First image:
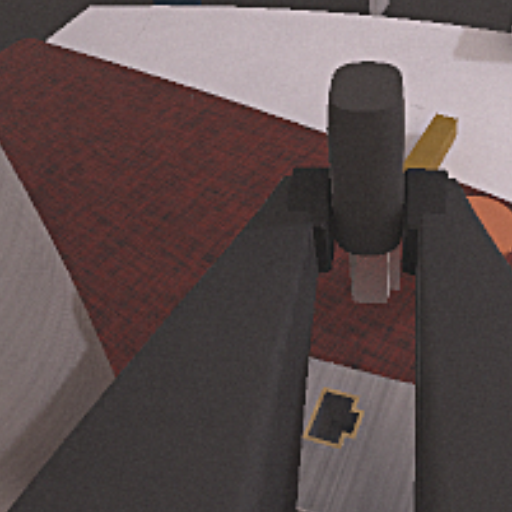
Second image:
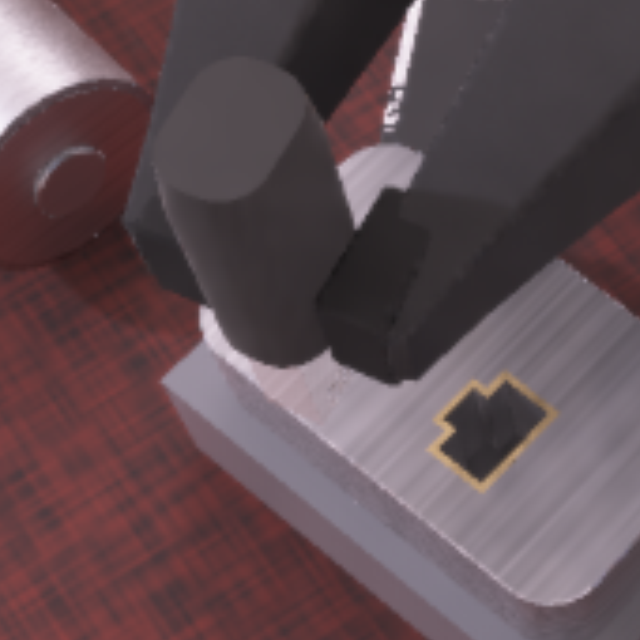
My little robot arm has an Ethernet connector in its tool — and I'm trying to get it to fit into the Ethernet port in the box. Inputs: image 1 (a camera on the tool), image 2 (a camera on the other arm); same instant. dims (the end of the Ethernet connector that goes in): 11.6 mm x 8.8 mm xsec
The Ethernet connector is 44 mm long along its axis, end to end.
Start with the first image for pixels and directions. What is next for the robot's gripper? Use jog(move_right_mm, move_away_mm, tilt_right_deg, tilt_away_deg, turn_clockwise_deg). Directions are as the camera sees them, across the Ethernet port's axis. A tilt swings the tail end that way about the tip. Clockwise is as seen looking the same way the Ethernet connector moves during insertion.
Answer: jog(-11.3, -12.0, 0, 0, 15)

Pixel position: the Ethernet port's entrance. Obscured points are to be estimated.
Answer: (331, 417)

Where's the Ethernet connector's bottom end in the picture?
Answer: (371, 280)

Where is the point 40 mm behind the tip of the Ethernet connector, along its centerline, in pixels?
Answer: (366, 106)

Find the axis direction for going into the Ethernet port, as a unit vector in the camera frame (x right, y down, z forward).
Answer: [-0.03, 0.67, 0.74]

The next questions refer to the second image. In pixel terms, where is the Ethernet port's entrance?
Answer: (493, 431)

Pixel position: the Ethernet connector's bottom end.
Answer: (323, 368)

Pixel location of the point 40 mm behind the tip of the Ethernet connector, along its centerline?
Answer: (239, 153)

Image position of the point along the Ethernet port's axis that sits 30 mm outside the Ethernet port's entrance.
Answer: (466, 311)

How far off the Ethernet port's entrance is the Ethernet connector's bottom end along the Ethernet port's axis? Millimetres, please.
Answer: 32.7 mm

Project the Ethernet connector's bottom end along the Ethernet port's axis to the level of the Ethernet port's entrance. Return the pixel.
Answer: (372, 494)

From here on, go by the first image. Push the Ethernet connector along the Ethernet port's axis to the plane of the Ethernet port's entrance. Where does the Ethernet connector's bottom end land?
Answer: (374, 368)

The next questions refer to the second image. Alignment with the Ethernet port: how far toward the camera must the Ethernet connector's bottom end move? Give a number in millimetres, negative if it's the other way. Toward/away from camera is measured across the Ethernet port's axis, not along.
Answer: -3.5

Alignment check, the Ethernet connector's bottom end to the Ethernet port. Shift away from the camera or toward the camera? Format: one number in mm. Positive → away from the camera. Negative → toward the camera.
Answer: +3.5

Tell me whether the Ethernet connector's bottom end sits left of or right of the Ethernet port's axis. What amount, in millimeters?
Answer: left, 16.1 mm
